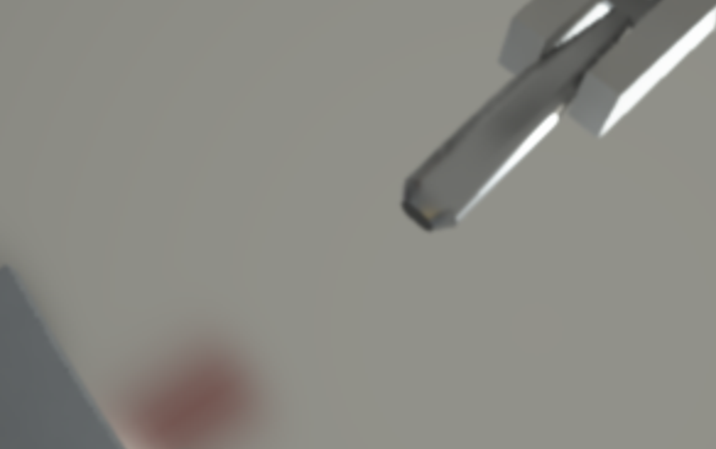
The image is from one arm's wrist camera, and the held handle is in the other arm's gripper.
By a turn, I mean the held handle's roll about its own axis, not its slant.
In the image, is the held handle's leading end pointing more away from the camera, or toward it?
Toward
